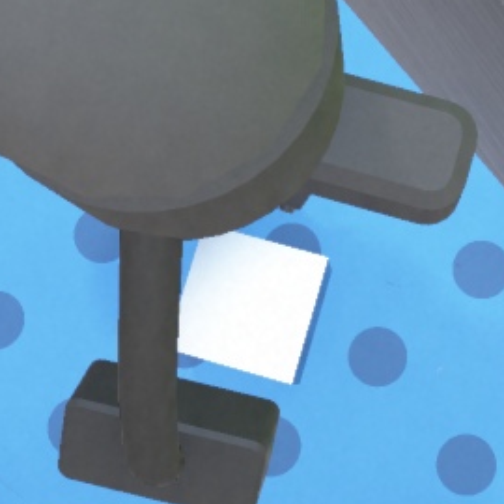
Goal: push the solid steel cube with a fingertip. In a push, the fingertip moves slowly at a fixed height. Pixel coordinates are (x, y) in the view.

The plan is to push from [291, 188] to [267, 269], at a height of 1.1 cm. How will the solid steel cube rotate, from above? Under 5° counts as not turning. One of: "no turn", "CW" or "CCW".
no turn
